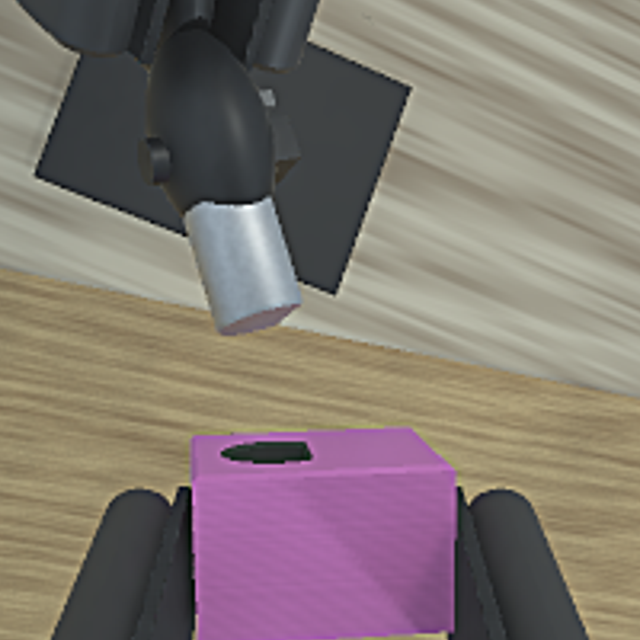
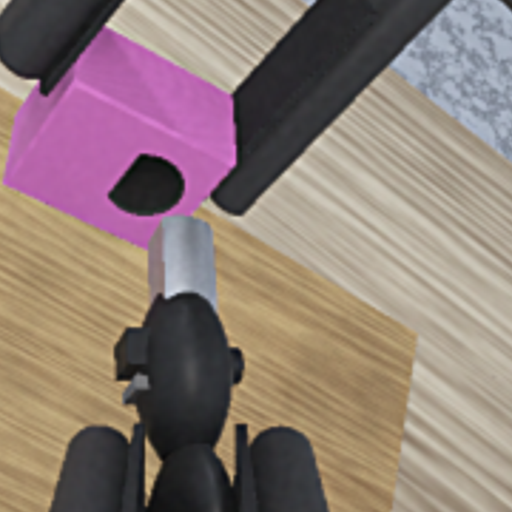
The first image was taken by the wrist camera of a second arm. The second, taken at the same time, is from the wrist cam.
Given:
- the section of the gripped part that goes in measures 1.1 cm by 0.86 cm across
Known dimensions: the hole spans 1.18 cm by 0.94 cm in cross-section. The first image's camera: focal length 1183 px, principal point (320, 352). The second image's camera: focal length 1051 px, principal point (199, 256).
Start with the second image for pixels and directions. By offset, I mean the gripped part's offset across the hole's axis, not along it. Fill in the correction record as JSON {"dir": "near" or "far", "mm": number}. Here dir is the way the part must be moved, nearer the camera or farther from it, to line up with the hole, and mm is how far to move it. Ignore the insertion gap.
{"dir": "far", "mm": 5}
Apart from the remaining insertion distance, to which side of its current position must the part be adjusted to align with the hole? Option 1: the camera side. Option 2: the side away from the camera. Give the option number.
2
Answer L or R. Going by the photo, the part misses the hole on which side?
R
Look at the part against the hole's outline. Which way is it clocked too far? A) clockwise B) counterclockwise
B
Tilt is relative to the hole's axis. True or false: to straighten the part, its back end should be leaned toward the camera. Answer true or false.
true
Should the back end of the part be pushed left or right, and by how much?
Left, 3°
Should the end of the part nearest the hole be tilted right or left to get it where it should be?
right
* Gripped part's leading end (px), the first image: (264, 320)
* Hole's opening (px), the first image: (275, 451)
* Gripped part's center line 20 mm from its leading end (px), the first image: (214, 155)
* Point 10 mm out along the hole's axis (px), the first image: (273, 368)
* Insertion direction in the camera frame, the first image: [0.02, 0.99, 0.13]
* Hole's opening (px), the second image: (144, 185)
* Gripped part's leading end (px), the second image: (175, 231)
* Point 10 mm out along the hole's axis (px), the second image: (143, 227)
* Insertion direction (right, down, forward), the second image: [-0.01, -0.69, 0.72]
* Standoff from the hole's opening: 16 mm
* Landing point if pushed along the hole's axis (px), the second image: (175, 160)
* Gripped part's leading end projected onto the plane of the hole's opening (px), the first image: (268, 465)
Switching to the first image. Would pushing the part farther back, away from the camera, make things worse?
No
